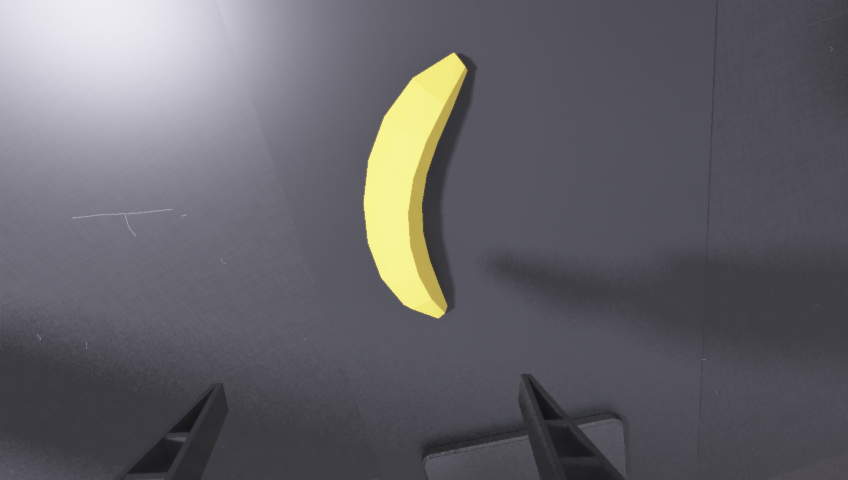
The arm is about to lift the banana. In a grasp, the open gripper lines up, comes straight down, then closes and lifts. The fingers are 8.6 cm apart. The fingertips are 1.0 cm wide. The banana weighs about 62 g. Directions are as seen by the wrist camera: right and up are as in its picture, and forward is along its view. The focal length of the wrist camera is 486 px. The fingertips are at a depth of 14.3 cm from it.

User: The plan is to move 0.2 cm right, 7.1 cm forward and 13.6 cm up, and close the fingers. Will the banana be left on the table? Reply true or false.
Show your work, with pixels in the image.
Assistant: Open fingertips: (296, 33) and (491, 33)
Their height above the table: 1.5 cm
Way in: clear.
Between the pads: nothing. They close 1.3 cm to the side of it.
Answer: true
